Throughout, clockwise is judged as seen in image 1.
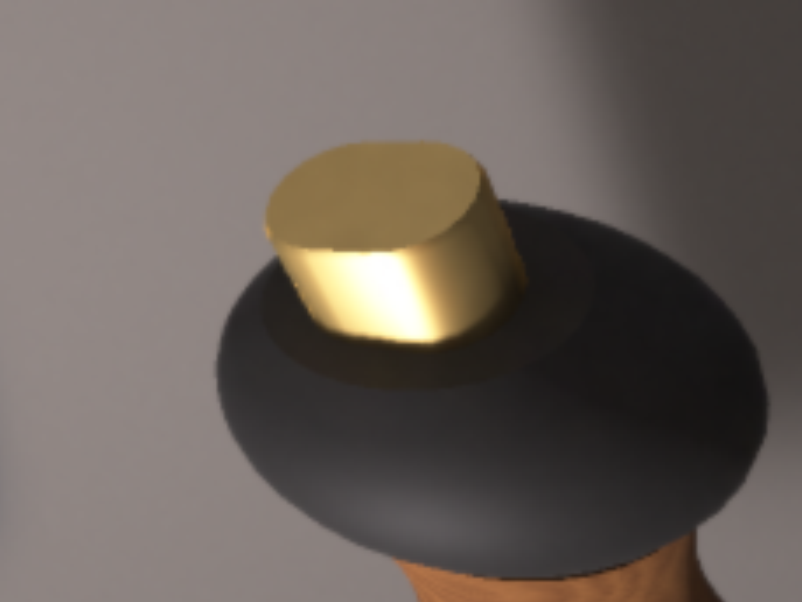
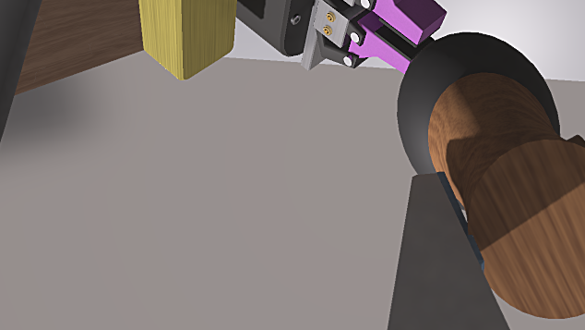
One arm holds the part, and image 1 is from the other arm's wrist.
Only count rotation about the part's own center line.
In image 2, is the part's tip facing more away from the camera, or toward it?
away
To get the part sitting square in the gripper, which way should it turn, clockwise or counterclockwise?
counterclockwise
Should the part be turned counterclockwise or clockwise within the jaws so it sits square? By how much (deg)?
counterclockwise, 25 degrees
